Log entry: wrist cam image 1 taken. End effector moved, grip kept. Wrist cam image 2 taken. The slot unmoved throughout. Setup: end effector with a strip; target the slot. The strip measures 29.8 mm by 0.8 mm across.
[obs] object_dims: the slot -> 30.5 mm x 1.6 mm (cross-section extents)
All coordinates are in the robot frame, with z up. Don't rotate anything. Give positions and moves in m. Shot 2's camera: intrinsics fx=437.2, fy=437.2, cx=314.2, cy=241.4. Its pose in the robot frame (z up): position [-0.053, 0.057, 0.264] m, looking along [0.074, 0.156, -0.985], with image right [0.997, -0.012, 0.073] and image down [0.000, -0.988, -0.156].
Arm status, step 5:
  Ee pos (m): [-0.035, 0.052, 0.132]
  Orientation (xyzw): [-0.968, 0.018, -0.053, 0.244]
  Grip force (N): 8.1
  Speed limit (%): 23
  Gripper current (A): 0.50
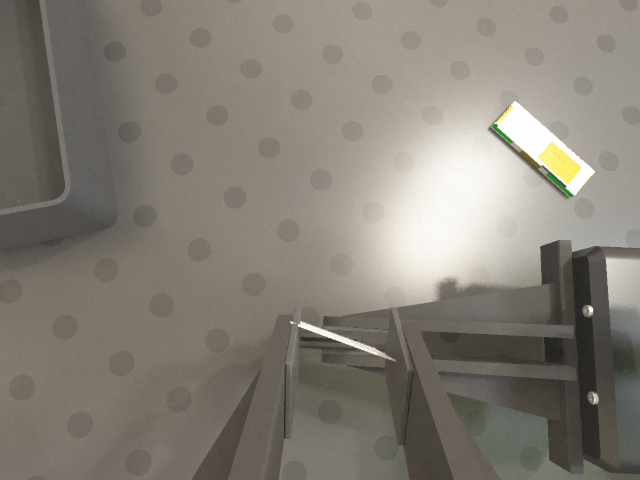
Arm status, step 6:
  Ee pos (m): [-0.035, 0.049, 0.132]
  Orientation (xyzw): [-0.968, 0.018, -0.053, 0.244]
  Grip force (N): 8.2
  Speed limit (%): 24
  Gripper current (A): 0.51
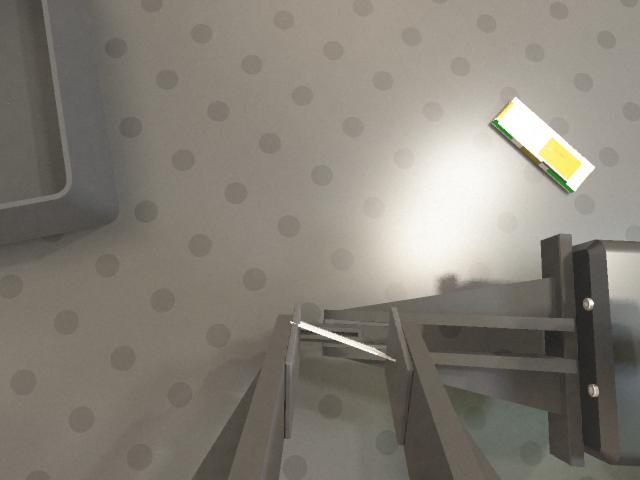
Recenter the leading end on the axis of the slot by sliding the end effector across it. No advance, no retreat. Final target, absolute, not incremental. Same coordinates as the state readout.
[-0.041, 0.049, 0.131]
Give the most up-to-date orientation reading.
[-0.968, 0.018, -0.053, 0.244]
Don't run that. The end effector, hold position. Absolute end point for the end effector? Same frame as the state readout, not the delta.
[-0.035, 0.049, 0.132]
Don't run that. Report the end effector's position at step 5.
[-0.035, 0.052, 0.132]
